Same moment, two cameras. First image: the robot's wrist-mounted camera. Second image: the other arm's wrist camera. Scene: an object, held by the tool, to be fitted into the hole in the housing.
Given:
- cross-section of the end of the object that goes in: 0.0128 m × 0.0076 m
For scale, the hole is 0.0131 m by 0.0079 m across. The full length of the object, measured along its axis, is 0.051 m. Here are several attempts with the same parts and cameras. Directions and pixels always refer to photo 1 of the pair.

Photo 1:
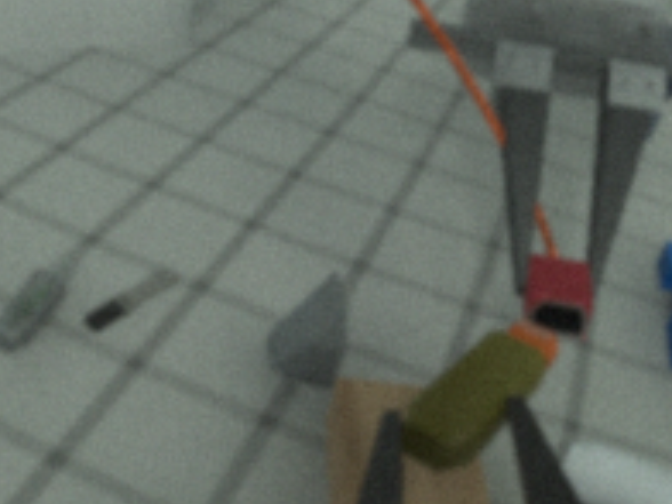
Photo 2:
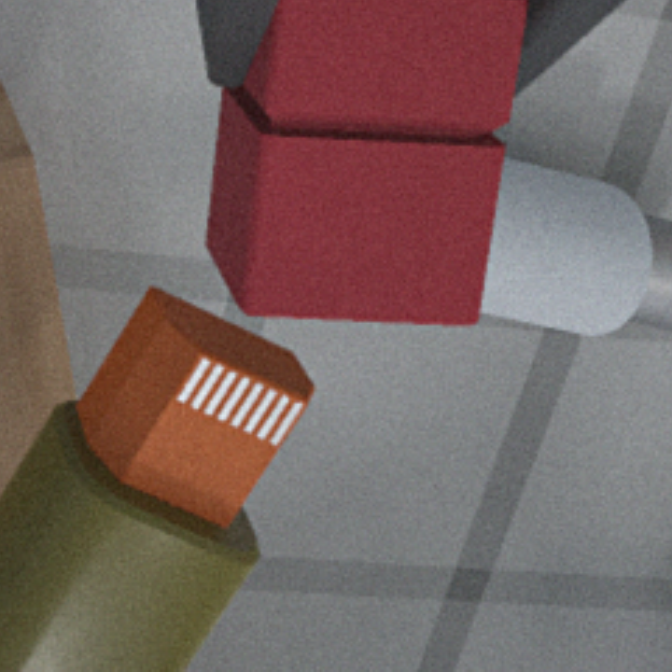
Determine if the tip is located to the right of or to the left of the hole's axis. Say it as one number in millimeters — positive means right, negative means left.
-6
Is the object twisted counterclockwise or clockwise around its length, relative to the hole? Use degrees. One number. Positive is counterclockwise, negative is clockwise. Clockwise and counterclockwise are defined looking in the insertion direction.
-4
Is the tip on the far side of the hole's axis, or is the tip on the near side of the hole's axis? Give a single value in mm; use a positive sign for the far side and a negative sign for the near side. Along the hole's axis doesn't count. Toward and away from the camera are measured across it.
1
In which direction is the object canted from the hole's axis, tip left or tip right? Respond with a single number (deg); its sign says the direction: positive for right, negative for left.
24
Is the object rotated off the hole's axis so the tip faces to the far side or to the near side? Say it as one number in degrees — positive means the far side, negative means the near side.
6
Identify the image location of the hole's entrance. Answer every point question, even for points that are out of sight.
(558, 318)

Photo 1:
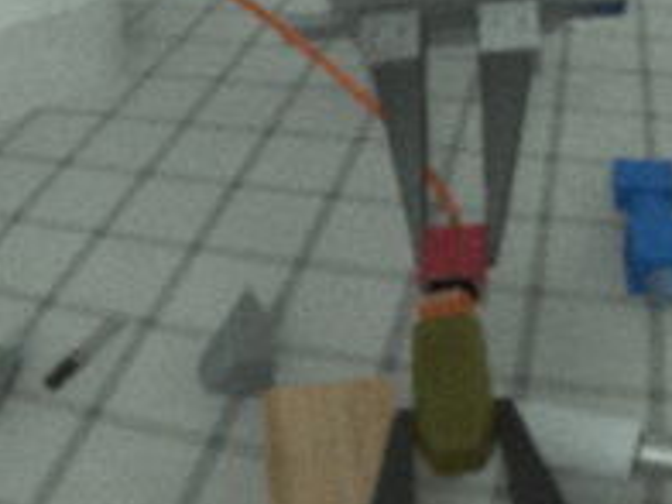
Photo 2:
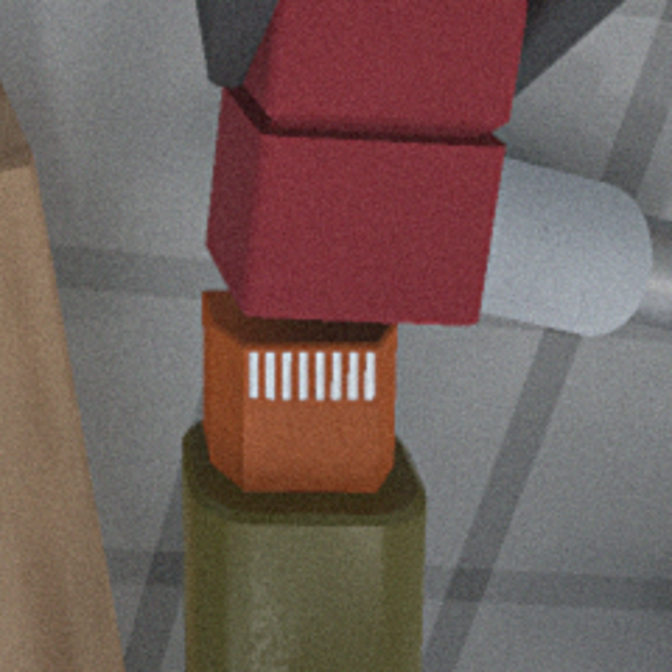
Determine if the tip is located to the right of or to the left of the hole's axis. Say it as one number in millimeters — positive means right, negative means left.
-1
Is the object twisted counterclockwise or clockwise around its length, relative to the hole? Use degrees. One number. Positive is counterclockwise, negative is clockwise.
6
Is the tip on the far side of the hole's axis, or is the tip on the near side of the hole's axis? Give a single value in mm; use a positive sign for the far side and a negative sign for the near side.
1
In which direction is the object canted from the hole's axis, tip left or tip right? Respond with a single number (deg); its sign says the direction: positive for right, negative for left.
-7
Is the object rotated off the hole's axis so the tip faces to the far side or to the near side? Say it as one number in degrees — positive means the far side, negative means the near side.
-1
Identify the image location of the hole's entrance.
(452, 291)
